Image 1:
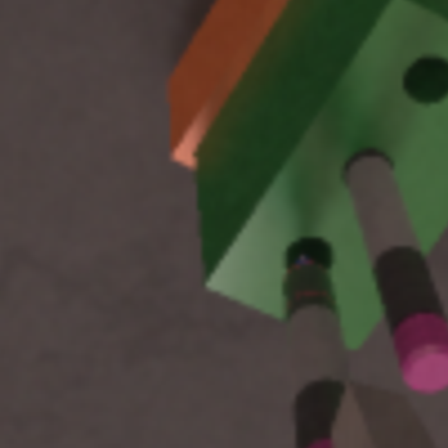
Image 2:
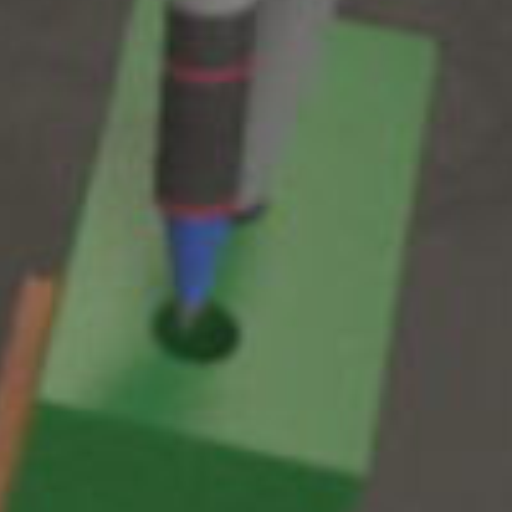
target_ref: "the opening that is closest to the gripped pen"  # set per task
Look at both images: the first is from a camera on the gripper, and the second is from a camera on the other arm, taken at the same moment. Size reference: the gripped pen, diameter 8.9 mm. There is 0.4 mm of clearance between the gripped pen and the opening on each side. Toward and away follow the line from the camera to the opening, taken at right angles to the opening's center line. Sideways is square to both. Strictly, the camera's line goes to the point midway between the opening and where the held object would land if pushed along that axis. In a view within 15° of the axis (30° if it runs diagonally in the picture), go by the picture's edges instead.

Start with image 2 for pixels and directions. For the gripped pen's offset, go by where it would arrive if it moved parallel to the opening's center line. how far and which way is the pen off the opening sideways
1.0 mm left

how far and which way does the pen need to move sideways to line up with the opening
1.0 mm right

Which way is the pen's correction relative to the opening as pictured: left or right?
Right

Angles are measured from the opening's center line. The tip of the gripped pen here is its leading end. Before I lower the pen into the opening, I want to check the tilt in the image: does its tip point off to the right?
Yes

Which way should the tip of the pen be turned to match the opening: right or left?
Left

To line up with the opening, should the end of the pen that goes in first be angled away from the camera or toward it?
away

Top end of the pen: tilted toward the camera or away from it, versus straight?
Away

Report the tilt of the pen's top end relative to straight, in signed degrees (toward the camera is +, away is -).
-9.9°
